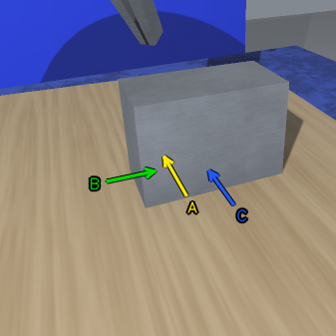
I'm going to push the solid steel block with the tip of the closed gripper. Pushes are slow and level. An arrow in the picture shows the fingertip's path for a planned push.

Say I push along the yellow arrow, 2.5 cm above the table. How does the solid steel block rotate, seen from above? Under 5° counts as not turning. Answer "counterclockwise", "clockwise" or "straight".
clockwise
